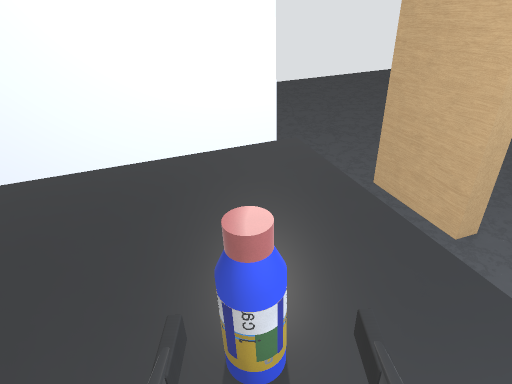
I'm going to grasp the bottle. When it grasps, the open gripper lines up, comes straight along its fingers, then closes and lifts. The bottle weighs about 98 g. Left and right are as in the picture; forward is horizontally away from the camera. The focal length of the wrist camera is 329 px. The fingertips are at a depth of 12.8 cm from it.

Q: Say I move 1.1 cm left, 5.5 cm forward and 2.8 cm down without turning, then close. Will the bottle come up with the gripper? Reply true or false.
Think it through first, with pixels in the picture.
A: Open fingertips: [191, 277] and [306, 274]
Their height above the table: 7.9 cm
Way in: clear.
The fingers overlap it by 1.8 cm from their tips.
Width at the pads: 4.0 cm
Once gripped, the pads press on it about 10° from head-on.
Weight: about 98 g
Center of mass: [252, 305]
The pads can hold that.
Answer: true
